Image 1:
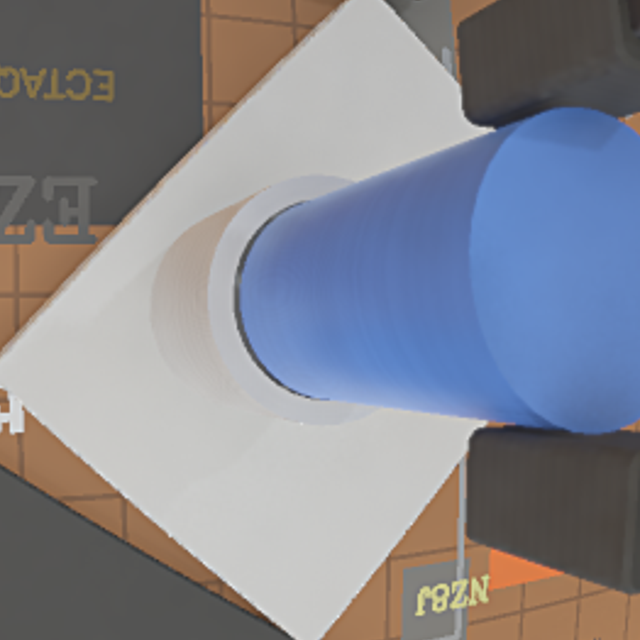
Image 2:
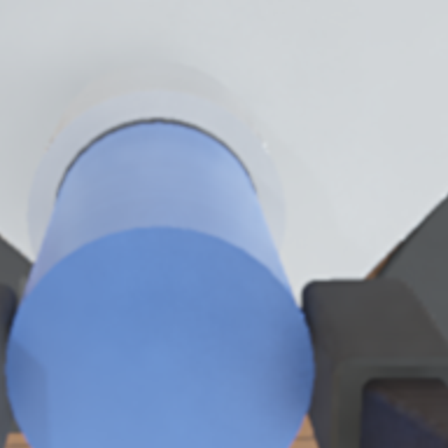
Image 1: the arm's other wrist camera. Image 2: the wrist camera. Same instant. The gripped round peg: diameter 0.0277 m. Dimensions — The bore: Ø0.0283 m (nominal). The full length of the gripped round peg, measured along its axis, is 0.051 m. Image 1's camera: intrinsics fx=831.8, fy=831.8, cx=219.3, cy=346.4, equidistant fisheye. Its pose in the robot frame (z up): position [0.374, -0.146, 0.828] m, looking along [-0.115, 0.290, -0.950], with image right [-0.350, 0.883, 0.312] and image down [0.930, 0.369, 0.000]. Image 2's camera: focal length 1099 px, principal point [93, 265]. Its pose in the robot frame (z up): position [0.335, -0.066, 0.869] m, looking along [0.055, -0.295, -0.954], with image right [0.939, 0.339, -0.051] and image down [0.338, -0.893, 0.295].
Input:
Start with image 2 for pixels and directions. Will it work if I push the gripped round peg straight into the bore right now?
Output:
Yes. It's lined up and straight, so slide it straight in.
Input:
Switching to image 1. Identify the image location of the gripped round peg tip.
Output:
[335, 299]
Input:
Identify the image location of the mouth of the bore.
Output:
[328, 299]
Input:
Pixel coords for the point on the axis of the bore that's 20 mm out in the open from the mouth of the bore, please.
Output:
[401, 290]
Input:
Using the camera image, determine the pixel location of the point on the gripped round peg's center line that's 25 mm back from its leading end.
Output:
[434, 287]
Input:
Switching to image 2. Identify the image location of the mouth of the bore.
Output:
[155, 220]
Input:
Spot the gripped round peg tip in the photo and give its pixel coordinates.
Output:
[156, 226]
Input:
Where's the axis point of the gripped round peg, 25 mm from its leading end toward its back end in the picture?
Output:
[157, 284]
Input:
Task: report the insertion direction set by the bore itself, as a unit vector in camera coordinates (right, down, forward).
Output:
[0.05, -0.30, 0.95]
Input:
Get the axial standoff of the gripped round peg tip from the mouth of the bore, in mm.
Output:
2.4 mm
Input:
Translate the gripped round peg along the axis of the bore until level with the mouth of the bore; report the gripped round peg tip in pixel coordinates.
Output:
[156, 221]
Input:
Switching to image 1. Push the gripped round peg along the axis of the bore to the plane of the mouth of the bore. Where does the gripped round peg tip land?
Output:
[327, 299]
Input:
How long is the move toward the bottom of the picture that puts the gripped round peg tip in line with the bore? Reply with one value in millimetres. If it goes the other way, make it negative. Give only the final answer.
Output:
-0.1
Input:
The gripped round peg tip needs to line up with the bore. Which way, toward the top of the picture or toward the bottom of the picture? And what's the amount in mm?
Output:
up, 0.1 mm
